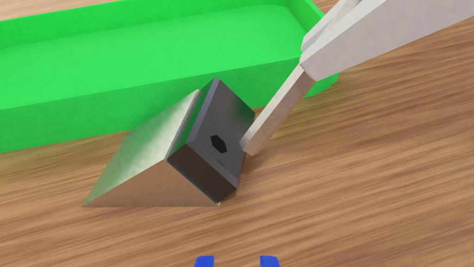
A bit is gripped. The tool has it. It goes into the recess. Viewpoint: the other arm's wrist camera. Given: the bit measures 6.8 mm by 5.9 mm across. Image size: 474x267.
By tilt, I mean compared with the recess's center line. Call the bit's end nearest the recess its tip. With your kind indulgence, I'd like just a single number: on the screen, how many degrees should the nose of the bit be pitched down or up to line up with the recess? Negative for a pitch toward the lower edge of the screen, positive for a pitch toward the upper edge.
+12°
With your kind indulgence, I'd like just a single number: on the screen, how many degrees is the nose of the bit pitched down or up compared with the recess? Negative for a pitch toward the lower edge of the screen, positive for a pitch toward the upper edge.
-12°
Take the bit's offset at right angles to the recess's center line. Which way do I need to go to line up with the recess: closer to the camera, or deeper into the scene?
Closer to the camera.
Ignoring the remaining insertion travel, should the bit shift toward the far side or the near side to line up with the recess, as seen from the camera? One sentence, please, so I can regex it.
It should shift toward the near side.
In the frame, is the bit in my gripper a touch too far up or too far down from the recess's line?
down
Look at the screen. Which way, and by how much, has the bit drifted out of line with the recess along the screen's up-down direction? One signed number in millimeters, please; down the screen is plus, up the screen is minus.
+6.4 mm
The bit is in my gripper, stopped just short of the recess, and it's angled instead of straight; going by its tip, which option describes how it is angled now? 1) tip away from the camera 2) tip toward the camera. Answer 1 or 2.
1
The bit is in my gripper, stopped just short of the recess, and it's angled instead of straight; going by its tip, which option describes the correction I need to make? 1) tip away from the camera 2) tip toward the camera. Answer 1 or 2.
2
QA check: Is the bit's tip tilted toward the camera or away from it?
The tip is tilted 4° away from the camera.
